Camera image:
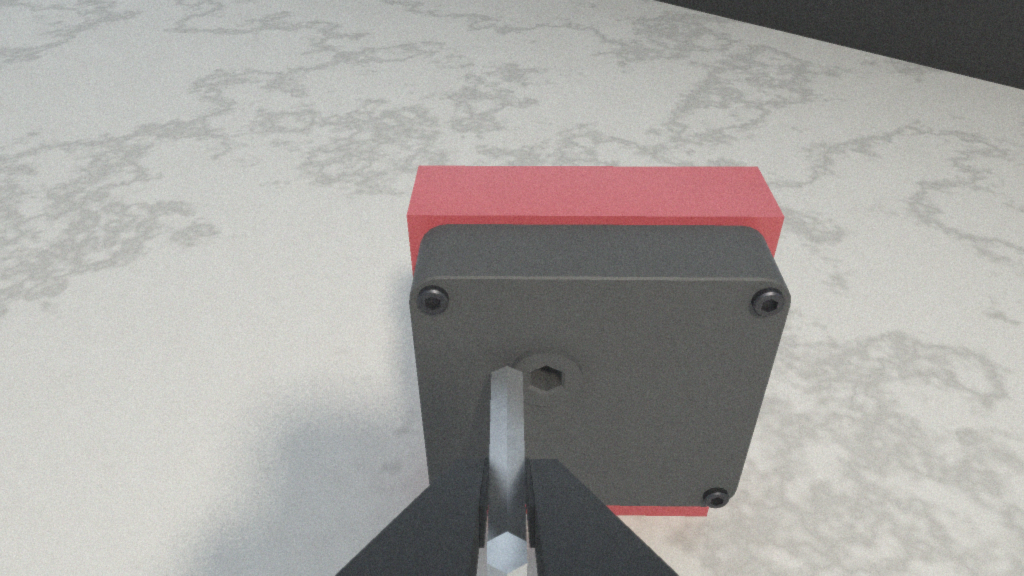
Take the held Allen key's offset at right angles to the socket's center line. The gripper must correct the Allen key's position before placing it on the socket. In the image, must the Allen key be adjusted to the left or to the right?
To the right
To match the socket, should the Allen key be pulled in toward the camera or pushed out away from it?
Pushed out
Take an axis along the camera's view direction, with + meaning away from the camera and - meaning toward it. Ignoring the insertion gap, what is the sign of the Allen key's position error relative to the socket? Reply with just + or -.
-
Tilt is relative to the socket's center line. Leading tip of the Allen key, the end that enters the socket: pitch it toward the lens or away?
Away
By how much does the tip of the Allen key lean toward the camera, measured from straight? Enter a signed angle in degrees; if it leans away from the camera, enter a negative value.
2.6°
